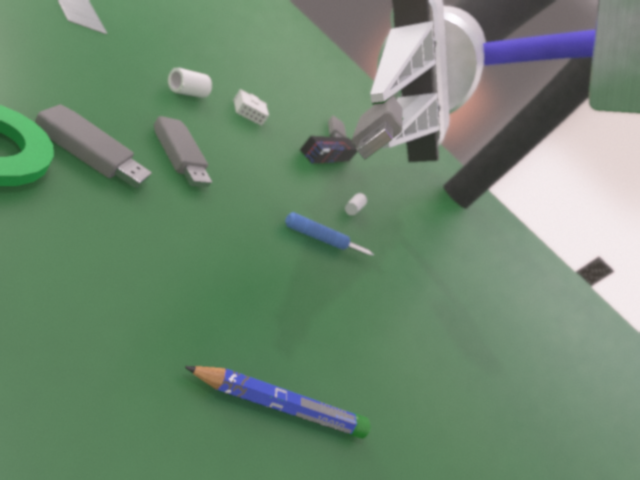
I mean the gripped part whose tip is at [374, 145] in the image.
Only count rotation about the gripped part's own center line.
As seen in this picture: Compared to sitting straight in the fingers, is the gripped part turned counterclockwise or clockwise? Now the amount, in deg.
30° counterclockwise

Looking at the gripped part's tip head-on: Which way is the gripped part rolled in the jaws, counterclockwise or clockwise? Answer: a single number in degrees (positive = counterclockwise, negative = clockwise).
+30
